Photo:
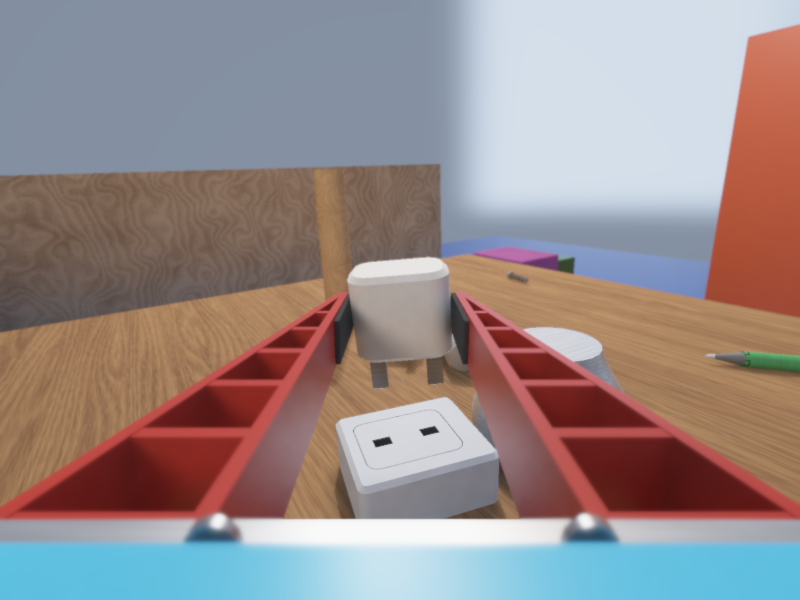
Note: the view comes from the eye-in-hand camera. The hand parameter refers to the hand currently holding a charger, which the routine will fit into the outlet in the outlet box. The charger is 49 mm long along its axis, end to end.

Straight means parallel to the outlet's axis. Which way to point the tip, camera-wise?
Toward the camera.
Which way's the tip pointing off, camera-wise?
Away from the camera.
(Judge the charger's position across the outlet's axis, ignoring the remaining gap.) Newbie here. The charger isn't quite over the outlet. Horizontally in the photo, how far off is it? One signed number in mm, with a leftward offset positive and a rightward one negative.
-1.8 mm
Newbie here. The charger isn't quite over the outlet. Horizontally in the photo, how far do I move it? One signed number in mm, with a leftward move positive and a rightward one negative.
+1.8 mm
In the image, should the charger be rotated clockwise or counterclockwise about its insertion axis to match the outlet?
counterclockwise
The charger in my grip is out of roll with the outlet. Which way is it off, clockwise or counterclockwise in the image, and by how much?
Clockwise, by 19°.
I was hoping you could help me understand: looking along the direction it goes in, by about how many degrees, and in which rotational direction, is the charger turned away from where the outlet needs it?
19° clockwise
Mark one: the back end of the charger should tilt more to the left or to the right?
right
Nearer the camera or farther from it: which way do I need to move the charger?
Farther from it.
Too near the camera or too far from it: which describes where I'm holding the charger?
Too near the camera.
